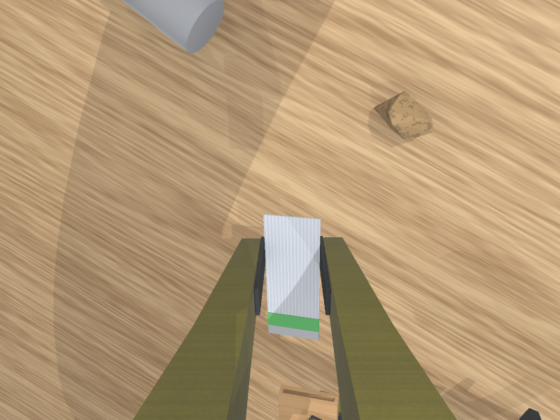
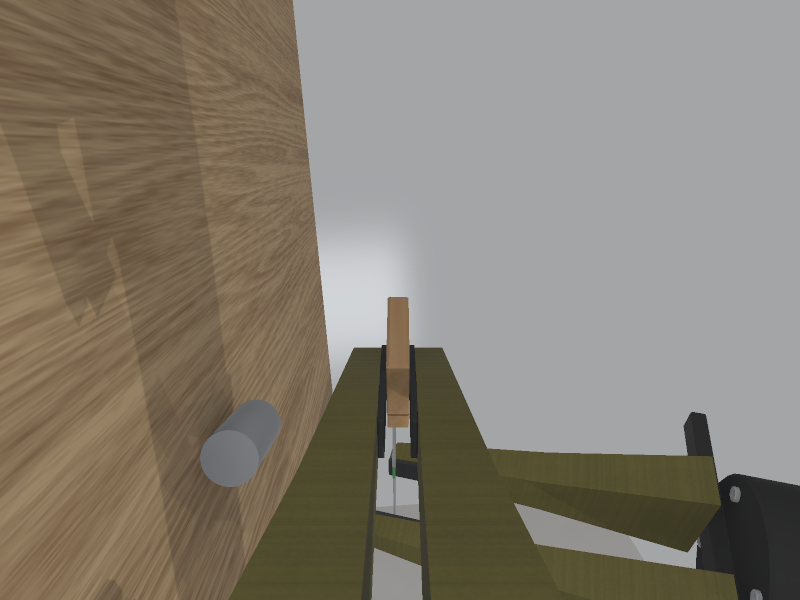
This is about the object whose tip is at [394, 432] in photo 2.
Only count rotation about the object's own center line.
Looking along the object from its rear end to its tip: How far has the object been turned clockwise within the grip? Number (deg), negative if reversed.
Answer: 13
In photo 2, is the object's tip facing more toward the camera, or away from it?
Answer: toward
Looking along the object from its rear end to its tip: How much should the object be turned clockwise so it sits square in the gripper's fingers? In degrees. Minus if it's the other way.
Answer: -13
